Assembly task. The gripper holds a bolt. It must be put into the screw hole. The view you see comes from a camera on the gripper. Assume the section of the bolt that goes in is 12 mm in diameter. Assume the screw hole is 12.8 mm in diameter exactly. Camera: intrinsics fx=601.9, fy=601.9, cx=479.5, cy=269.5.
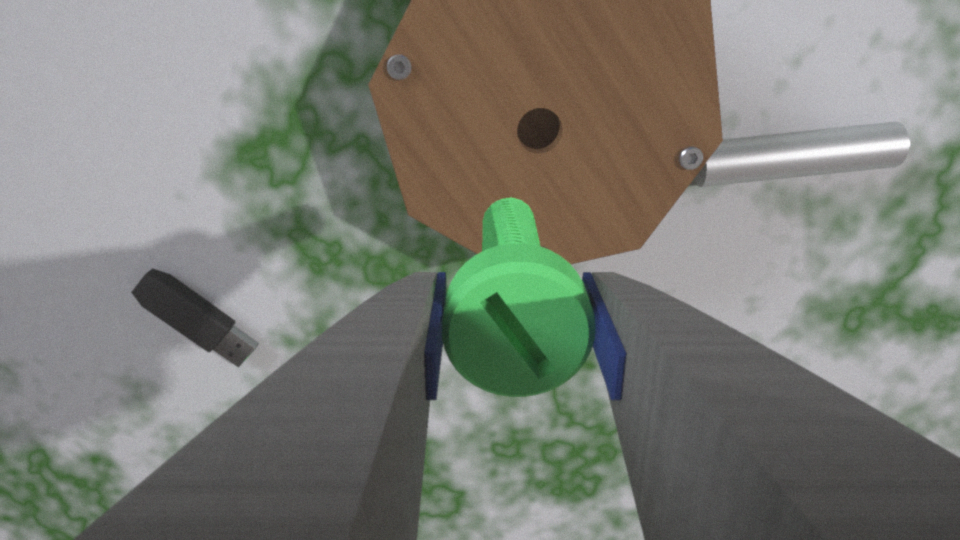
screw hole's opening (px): [539, 131]
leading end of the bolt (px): [508, 222]
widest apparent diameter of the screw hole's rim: 46 px
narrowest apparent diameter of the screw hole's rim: 44 px
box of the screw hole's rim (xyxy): [517, 107, 562, 153]
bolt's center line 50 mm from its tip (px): [517, 328]
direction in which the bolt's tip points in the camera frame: [0.02, -0.39, 0.92]
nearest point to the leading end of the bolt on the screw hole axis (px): [557, 165]
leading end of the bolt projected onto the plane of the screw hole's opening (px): [502, 175]
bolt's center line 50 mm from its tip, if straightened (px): [523, 328]

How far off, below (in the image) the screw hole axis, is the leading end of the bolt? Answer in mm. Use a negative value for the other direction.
12.9

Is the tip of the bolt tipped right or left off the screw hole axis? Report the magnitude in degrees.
right, 1°
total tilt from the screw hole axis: 1°
